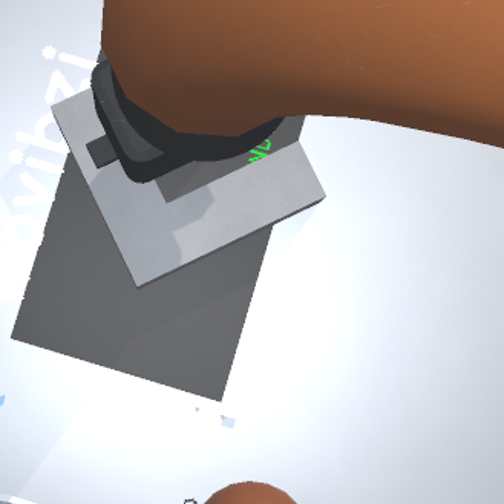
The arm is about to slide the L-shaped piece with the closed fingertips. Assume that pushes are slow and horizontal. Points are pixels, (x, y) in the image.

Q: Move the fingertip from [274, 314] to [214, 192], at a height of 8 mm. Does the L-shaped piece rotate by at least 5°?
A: Yes.
